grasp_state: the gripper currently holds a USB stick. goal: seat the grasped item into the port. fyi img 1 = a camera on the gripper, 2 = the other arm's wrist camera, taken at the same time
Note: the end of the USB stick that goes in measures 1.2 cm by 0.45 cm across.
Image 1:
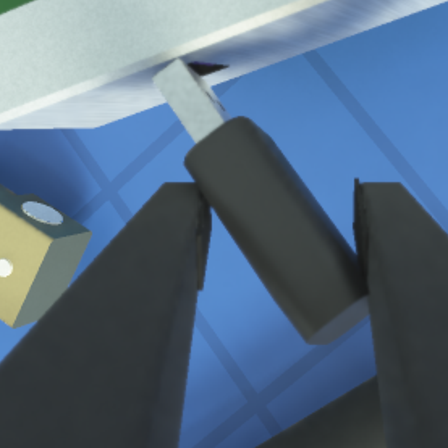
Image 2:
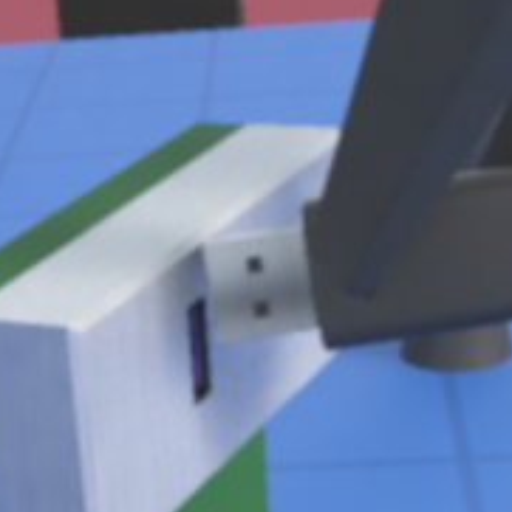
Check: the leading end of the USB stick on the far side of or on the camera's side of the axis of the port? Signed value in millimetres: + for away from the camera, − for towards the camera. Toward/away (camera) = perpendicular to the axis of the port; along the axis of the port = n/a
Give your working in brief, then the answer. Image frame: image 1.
Image 1: tip at [179, 79], port at [197, 69]
Image 2: tip at [210, 293], port at [199, 350]
Let g be the gap along the axis, d the offset away from image 1's camera, and s the offset to the right in image 1
s ≈ -2.8 mm
In image 1 it looks 0.6 mm out along the axis: 0.98 g + 0.18 d = 0.6
In image 2 it looks -6.9 mm across the axis (down is positive): 1.0 d + 0.02 s = -6.9
Solving: g = 1.9 mm, d = -6.8 mm
So: -6.8
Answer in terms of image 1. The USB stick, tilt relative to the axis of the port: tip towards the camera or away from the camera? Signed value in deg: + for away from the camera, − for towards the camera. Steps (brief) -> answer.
If it were straight, the USB stick would be seen about 80° from end-on
It's seen about 65° from end-on
Its rear end leans 80 - 65 = 15° towards the camera, so its tip points away from the camera
So: 15
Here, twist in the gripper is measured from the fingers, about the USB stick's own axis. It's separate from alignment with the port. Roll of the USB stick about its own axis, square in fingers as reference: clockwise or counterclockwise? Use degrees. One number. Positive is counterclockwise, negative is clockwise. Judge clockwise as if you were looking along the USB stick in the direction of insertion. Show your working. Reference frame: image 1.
Across its tip, its midline runs from [166, 89] to [192, 69]
Square in the fingers, that would run from [165, 88] to [193, 71]
So it's rolled about 16° counterclockwise
So: 16
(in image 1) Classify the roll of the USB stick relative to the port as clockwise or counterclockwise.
Clockwise
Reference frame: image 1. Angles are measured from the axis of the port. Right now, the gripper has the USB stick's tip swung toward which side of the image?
Left
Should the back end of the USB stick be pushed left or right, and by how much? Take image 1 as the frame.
Left, 18°
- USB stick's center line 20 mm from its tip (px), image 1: [261, 197]
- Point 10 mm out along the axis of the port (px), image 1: [216, 136]
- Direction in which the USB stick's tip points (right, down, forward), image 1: [-0.56, -0.72, 0.40]
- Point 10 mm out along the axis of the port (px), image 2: [277, 358]
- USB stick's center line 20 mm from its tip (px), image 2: [380, 265]
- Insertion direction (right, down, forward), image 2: [-0.89, -0.13, 0.44]
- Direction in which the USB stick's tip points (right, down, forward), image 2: [-0.98, 0.14, 0.15]
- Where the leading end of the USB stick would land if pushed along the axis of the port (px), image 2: [196, 291]
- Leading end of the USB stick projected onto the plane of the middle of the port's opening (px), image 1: [175, 66]
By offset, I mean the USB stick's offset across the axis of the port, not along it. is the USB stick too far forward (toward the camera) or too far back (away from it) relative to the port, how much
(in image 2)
too far forward, 2.5 mm
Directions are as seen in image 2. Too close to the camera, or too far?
Too close.
